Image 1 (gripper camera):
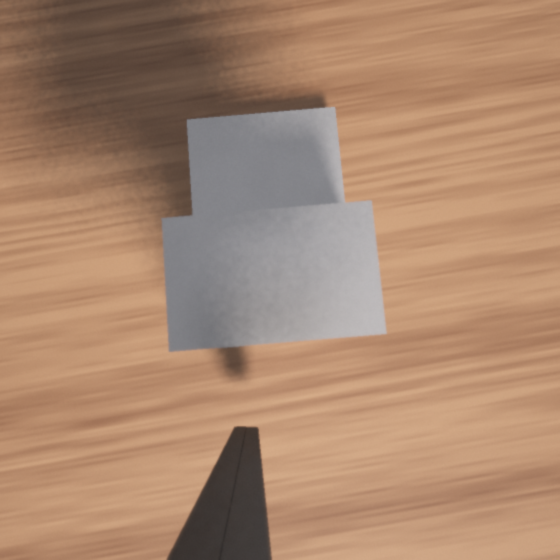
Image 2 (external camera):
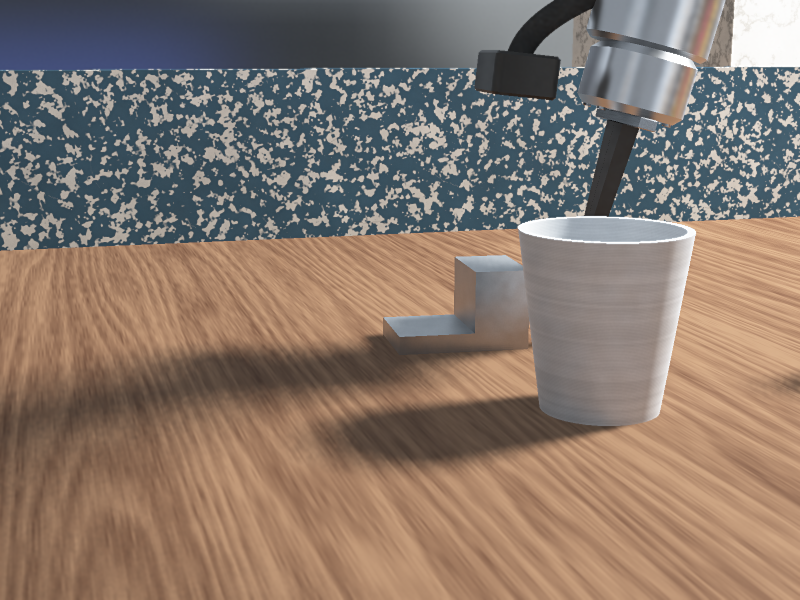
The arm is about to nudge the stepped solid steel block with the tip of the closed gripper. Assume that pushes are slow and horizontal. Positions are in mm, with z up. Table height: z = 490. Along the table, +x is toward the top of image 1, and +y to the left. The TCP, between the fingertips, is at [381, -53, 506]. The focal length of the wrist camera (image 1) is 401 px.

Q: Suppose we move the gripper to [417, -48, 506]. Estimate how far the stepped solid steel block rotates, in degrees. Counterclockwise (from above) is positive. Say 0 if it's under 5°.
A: -12

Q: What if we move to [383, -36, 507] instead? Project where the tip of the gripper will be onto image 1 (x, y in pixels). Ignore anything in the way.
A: [188, 427]
